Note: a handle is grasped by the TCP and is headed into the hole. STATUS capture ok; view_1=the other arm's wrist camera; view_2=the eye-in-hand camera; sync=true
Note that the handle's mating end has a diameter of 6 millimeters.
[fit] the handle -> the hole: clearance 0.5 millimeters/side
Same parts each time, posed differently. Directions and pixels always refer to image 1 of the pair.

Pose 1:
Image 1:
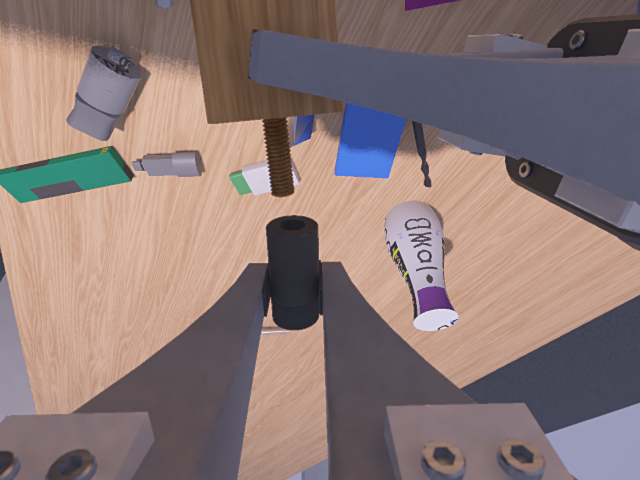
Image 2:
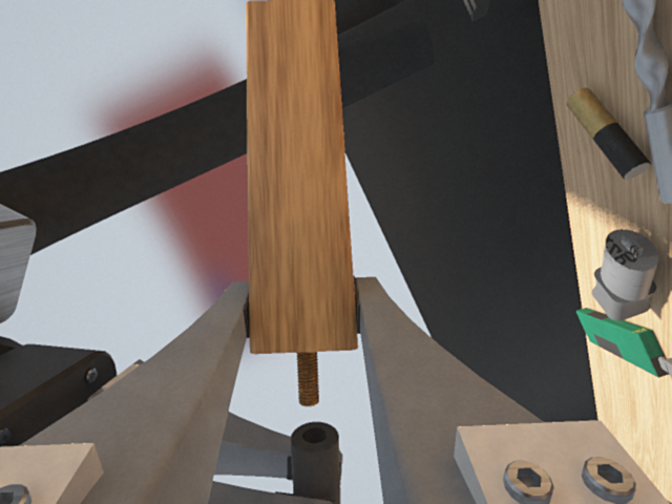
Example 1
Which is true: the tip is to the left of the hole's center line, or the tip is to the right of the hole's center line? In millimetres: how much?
Left, 1.9 mm

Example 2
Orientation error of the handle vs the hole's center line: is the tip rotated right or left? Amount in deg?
Right, 3°

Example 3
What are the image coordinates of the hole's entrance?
(292, 224)

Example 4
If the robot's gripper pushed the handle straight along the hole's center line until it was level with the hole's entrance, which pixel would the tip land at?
(284, 227)

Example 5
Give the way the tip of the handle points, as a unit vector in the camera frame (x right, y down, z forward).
[0.06, 0.89, 0.45]

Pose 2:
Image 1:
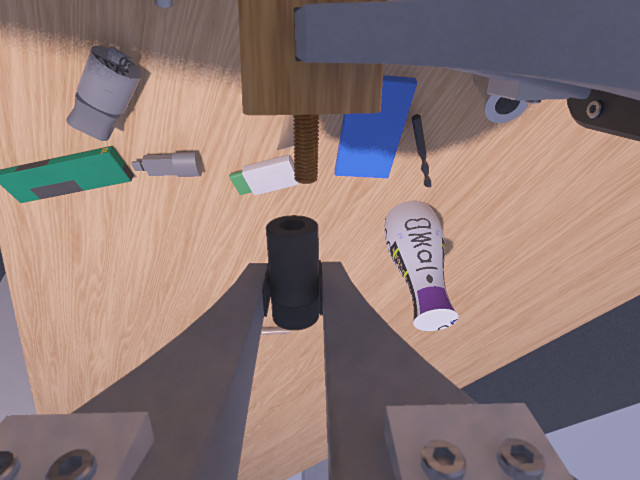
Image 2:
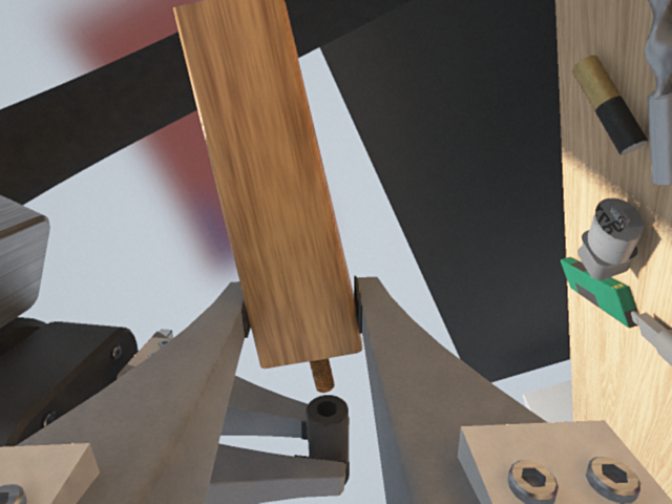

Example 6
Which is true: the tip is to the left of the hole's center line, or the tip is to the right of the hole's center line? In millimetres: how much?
Right, 3.9 mm

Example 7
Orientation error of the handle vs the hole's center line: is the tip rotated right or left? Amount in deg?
Left, 1°

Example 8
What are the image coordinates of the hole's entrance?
(292, 224)

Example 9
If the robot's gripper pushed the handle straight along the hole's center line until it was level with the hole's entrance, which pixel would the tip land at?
(307, 224)

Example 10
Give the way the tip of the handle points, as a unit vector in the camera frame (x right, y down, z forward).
[-0.02, 0.82, 0.57]

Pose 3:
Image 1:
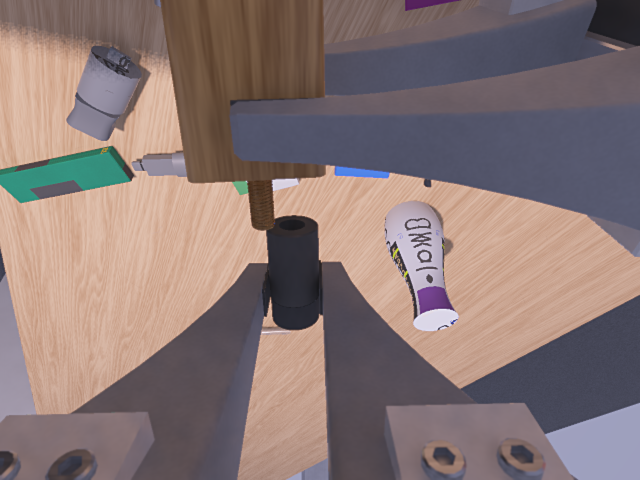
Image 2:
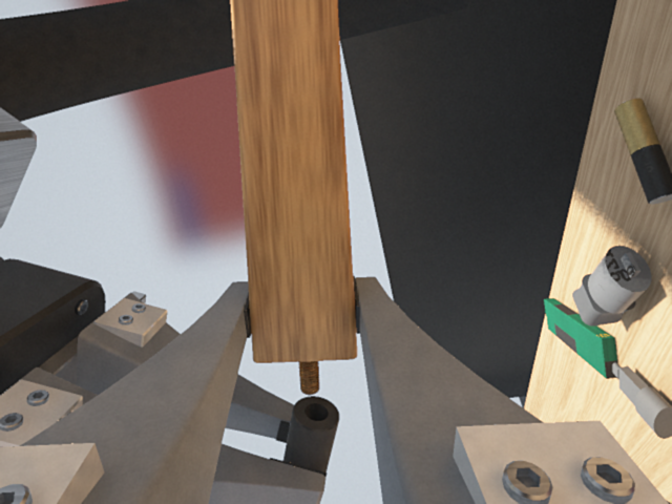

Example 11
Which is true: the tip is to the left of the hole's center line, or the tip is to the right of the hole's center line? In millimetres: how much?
Left, 7.3 mm

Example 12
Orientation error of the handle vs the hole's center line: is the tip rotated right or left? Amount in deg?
0°

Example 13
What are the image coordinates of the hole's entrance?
(292, 224)

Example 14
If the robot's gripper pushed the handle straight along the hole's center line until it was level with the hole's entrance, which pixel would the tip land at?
(263, 230)

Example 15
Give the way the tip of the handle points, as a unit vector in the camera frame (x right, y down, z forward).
[-0.02, 0.78, 0.62]

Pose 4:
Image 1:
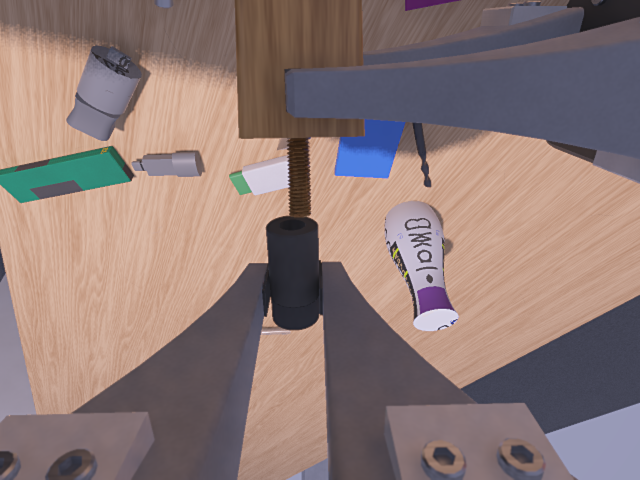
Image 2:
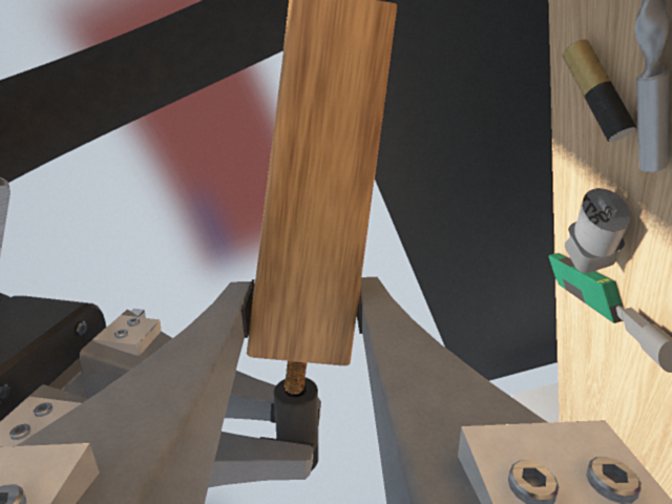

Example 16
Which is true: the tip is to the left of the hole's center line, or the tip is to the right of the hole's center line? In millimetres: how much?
Right, 2.2 mm

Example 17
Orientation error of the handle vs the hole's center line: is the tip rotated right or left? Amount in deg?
0°

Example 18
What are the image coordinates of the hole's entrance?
(292, 224)

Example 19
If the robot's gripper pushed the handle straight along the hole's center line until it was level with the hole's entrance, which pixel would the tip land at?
(300, 224)

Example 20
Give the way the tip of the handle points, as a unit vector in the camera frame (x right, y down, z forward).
[0.01, 0.95, 0.32]
